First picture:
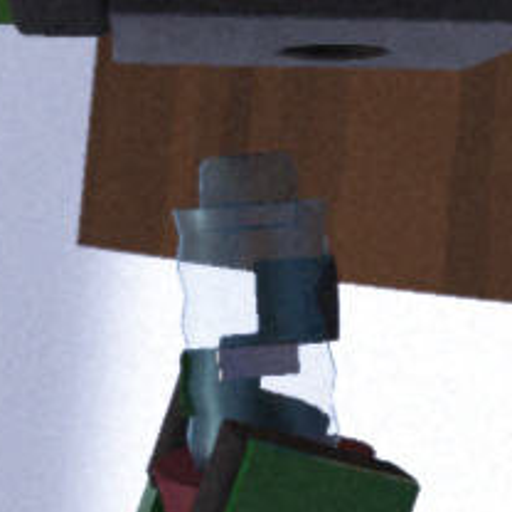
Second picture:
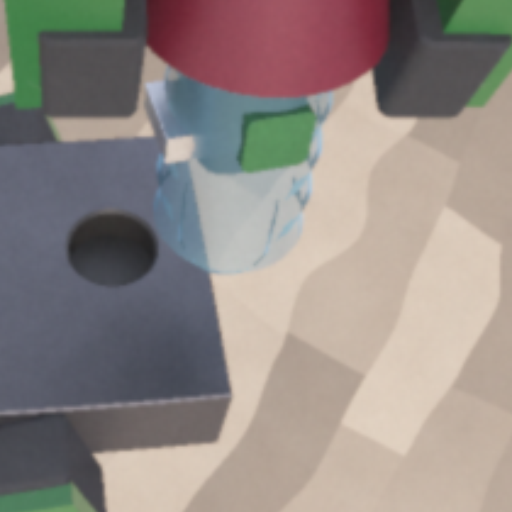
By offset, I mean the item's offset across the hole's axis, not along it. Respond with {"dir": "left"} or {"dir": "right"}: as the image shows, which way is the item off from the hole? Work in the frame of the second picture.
{"dir": "right"}
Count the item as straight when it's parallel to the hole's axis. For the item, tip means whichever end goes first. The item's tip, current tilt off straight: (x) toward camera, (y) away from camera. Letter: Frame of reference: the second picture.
x
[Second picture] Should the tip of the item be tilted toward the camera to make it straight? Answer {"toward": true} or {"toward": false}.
{"toward": false}
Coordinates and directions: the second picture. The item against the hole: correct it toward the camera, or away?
away
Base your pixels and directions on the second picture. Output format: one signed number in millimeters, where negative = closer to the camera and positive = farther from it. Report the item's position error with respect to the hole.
-5
